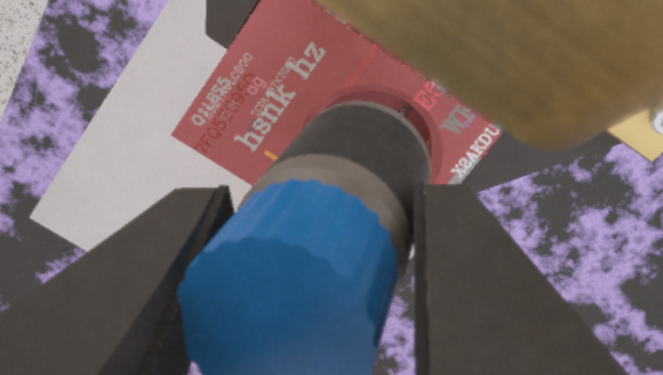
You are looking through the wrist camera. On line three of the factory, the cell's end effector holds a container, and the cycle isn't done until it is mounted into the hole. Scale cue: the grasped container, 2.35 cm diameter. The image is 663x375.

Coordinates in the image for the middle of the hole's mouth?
[369, 153]

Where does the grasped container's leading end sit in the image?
[365, 159]

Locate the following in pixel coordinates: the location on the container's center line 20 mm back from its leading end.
[330, 225]

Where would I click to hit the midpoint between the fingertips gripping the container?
[324, 205]

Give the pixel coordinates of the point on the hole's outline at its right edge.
[431, 163]

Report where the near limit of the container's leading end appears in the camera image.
[374, 109]

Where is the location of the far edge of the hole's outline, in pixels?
[360, 208]

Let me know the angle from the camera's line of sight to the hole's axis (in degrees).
28

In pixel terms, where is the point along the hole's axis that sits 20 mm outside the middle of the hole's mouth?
[360, 211]

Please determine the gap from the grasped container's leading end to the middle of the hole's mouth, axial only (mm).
11.4

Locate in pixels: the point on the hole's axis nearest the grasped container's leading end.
[364, 183]

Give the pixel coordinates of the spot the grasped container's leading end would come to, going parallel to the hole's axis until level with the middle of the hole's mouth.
[370, 131]

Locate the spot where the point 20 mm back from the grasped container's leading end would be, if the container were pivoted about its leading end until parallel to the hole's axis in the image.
[353, 229]

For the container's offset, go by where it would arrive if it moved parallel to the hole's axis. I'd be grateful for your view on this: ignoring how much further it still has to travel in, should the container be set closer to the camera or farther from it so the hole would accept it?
farther

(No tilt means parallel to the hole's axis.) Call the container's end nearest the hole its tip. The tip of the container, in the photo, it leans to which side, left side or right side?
right

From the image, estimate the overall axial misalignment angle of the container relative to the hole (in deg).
9
